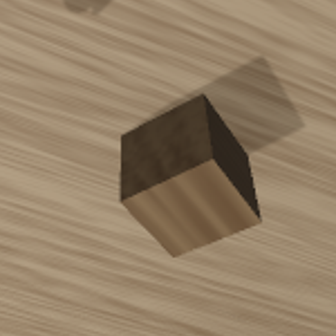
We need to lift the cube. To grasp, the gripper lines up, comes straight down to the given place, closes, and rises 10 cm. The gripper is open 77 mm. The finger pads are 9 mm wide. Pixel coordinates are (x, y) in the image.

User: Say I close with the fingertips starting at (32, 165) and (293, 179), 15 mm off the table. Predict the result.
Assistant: It's held firmly, and lifts cleanly.
